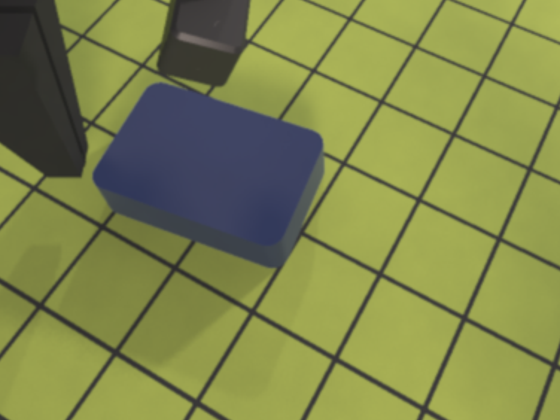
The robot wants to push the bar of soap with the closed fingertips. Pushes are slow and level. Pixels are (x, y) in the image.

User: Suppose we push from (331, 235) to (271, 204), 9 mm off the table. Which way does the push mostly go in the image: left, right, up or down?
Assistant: left

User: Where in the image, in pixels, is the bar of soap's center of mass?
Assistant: (214, 171)

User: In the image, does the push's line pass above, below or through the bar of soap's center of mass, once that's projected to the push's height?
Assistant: Through it

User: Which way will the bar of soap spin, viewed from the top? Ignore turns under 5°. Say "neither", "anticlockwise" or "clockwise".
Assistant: neither
